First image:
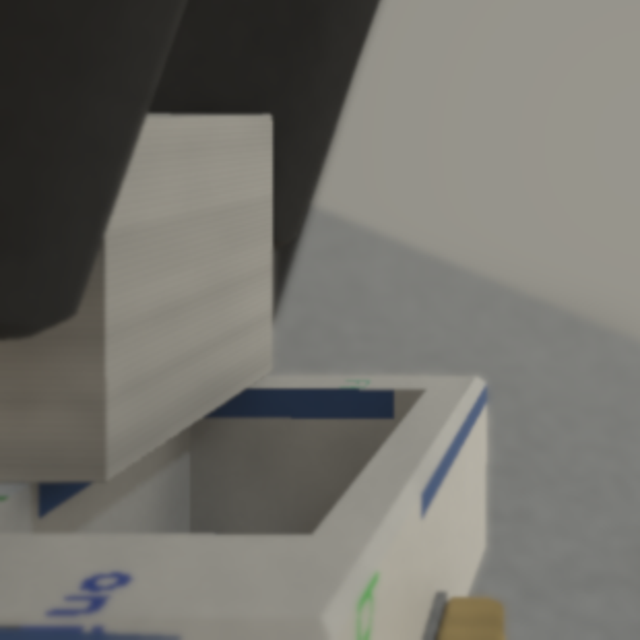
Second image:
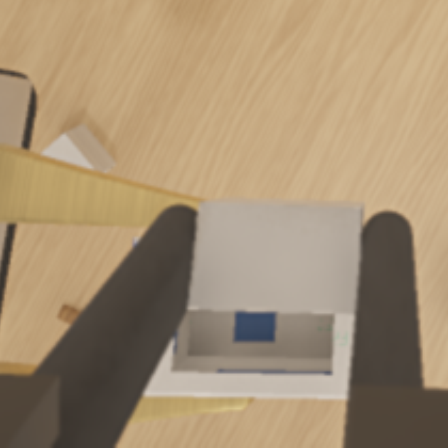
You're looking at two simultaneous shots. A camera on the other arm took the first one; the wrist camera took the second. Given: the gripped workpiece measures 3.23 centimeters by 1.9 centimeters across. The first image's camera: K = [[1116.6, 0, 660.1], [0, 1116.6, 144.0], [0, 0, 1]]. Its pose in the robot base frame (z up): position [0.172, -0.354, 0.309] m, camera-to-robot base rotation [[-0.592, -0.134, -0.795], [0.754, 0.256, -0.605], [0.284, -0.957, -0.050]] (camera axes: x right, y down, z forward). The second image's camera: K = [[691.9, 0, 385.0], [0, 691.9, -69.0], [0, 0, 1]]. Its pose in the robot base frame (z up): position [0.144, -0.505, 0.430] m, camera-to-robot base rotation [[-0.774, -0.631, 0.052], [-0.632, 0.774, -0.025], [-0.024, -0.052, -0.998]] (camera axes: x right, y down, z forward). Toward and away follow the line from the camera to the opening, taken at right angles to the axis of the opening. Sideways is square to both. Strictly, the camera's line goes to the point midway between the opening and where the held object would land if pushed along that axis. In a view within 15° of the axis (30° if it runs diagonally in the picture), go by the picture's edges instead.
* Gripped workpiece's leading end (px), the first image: x=89, y=416
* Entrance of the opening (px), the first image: x=238, y=446
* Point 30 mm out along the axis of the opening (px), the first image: x=236, y=51
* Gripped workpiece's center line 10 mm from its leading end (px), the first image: x=88, y=295
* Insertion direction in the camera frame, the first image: [-0.01, 1.00, 0.03]
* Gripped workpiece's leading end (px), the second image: x=292, y=243
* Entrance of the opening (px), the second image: x=255, y=317
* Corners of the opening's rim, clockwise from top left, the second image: x=181, y=261, x=336, y=264, x=332, y=375, x=170, y=372
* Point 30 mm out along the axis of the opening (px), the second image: x=226, y=350
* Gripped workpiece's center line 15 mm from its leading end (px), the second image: x=283, y=251
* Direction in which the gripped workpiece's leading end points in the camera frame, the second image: [0.00, 0.32, 0.95]
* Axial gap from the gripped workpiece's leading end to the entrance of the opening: 0 mm
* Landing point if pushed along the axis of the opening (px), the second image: x=292, y=243
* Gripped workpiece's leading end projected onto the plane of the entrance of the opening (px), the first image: x=89, y=418
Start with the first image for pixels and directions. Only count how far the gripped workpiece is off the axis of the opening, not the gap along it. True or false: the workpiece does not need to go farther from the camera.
True
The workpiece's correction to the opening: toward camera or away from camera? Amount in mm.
Toward camera, 13 mm.
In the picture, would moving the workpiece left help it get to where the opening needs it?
No
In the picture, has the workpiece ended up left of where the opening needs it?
Yes
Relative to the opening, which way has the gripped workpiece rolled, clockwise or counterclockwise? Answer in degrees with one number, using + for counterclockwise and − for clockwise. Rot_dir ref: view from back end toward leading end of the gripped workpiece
-0.8
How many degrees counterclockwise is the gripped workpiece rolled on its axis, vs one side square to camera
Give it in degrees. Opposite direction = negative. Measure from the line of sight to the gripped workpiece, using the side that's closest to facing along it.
-27.3
